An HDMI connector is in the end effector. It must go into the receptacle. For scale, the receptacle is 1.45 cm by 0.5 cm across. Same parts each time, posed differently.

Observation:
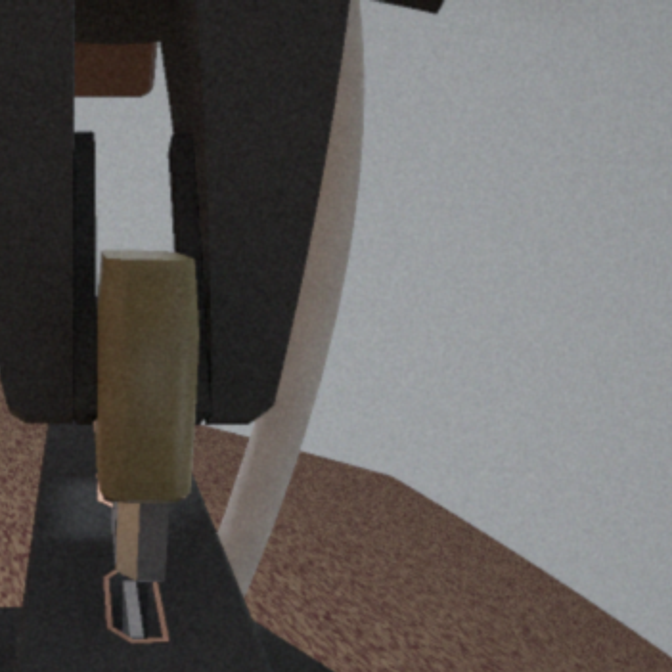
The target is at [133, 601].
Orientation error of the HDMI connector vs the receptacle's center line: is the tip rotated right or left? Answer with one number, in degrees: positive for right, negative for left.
0
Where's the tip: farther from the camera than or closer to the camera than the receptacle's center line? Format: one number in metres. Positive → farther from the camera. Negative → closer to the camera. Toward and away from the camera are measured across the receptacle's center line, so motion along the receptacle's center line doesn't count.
0.0000

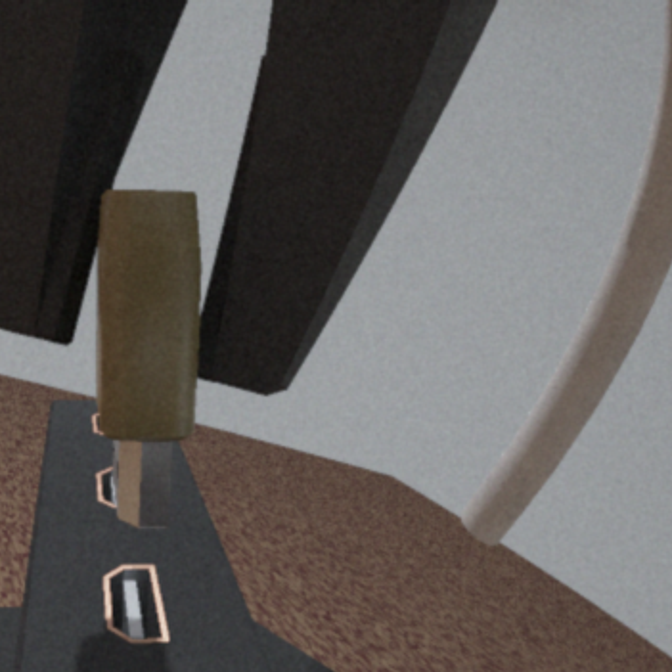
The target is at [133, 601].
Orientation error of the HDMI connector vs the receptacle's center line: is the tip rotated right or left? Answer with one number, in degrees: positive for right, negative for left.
0
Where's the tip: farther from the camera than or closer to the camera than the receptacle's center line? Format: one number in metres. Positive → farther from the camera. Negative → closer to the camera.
0.0001

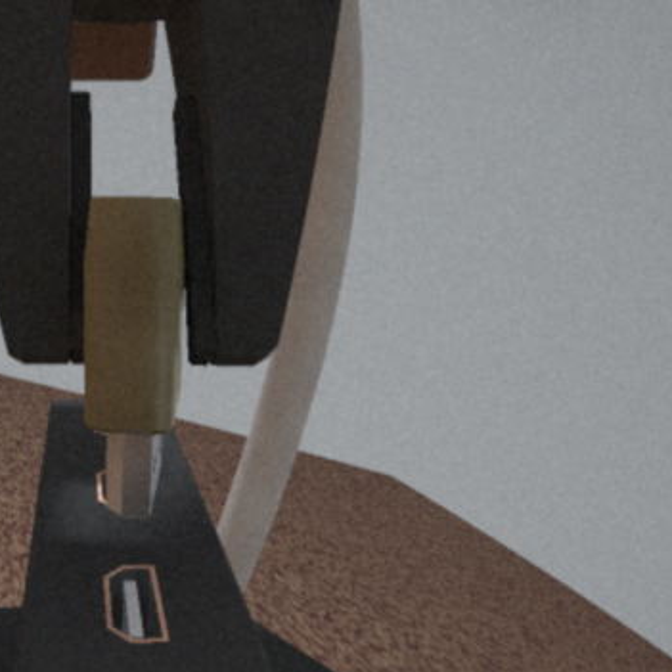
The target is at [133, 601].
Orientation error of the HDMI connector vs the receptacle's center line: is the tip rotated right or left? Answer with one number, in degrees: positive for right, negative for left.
0
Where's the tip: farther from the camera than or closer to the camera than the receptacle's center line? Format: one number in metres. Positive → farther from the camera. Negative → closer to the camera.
0.0033

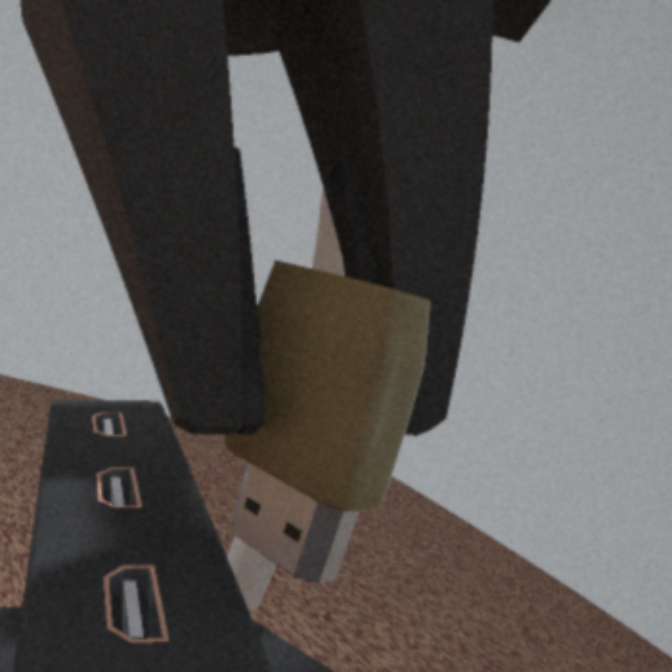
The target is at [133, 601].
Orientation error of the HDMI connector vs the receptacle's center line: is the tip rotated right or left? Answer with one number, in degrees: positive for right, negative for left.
-10
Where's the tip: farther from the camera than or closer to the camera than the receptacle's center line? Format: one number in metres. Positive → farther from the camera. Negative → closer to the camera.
0.0036

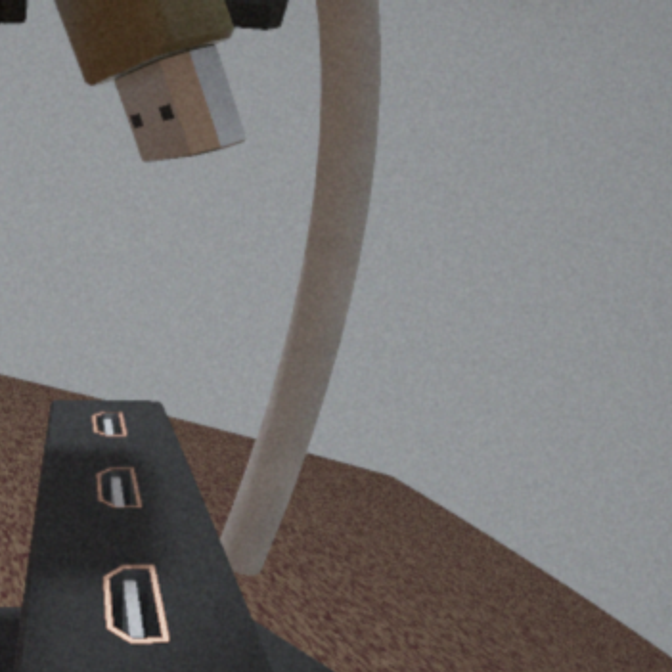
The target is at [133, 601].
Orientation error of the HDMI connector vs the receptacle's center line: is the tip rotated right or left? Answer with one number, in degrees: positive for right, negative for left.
18
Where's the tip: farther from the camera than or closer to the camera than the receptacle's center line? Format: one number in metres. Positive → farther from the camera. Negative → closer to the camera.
0.0020

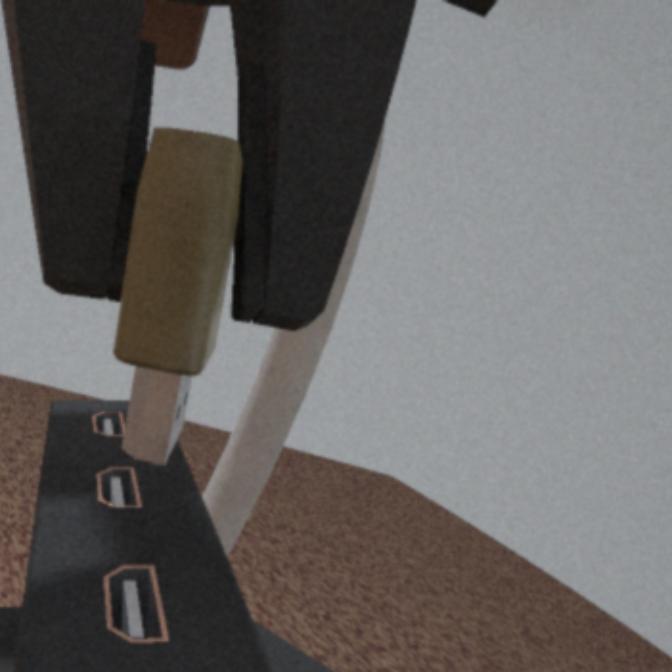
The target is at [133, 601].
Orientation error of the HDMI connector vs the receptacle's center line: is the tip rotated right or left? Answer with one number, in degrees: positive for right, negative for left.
-8
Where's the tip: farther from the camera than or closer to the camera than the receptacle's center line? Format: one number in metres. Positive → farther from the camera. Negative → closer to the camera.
0.0028

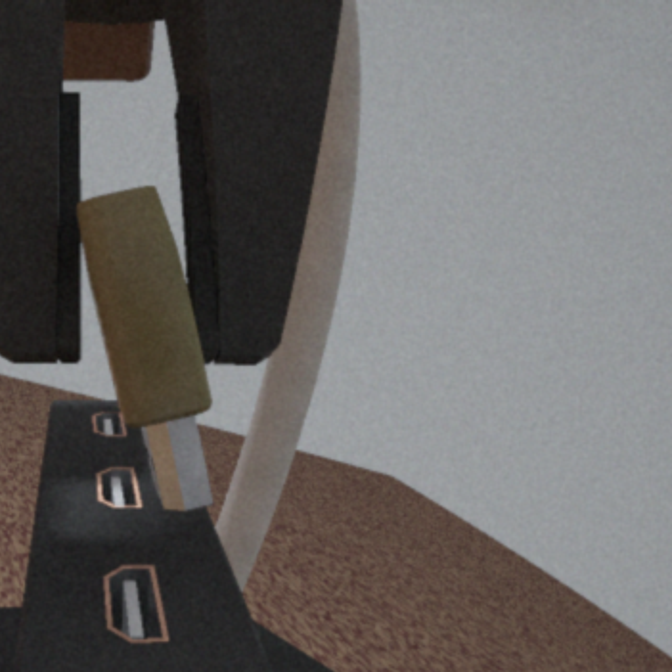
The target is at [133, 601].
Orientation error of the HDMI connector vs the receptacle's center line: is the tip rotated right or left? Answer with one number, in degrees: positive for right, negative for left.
15
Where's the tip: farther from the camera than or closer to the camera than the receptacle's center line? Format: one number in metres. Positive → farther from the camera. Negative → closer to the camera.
0.0022

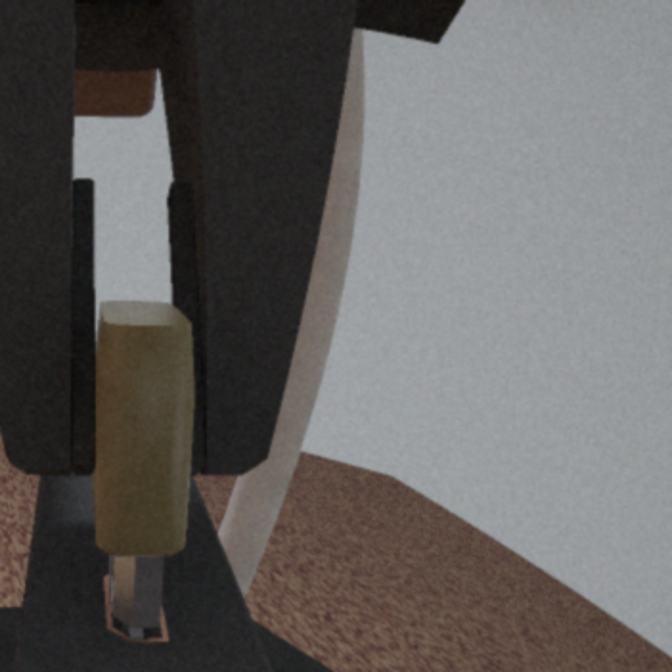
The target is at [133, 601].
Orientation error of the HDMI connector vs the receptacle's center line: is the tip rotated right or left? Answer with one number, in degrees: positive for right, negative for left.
0
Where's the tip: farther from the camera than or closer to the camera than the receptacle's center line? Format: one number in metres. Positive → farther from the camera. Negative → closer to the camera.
0.0000
